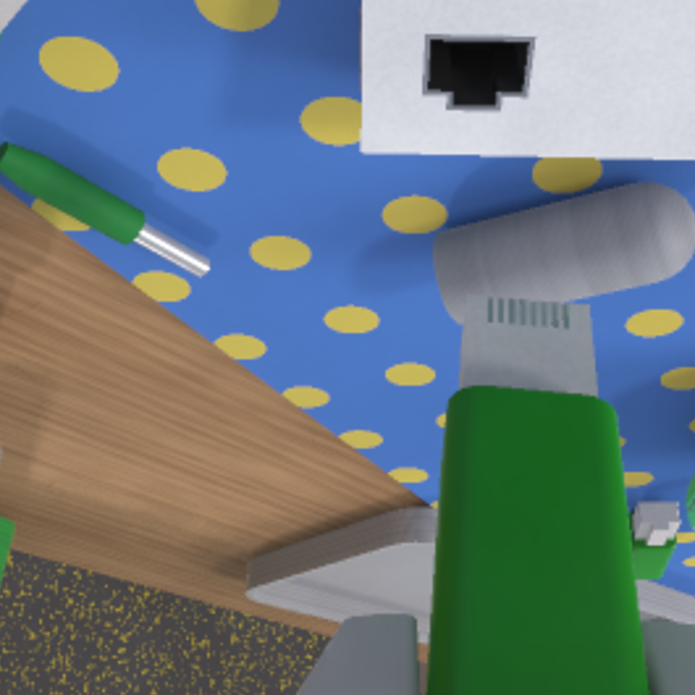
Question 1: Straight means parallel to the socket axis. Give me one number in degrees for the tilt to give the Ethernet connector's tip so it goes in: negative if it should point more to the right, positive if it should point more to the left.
+4°

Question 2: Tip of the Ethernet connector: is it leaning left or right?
Right.

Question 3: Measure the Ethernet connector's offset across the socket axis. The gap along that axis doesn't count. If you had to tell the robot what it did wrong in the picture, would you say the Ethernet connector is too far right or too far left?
I'd say it's too far right.

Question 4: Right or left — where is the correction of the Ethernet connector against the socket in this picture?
Left

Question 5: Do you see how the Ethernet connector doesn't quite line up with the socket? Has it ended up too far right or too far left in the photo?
It's ended up too far right.

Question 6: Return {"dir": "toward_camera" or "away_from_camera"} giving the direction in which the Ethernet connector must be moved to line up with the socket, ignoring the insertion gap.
{"dir": "toward_camera"}

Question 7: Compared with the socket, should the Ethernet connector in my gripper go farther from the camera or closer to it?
It should go closer to the camera.

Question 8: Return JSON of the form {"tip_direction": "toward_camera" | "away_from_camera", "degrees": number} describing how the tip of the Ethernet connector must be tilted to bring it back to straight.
{"tip_direction": "toward_camera", "degrees": 4}

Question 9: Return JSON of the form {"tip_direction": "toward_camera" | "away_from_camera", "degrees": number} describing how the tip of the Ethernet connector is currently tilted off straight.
{"tip_direction": "away_from_camera", "degrees": 4}
